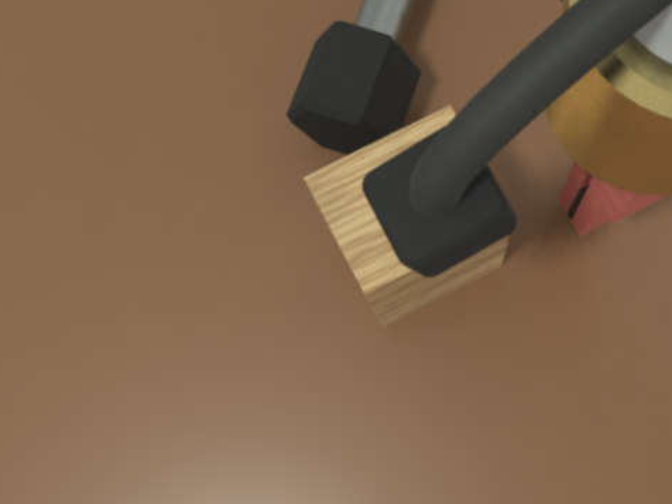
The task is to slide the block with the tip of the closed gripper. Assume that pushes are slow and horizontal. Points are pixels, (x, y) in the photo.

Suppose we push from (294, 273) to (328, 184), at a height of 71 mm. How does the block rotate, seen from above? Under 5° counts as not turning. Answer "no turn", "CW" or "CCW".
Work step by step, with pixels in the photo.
In the photo, it goes mostly up.
The center of mass is at (413, 226). Projected to the push's height, it's at (409, 201).
The push's line passes left of the center of mass.
Pushing up, left of the center of mass, turns it clockwise.
Answer: CW
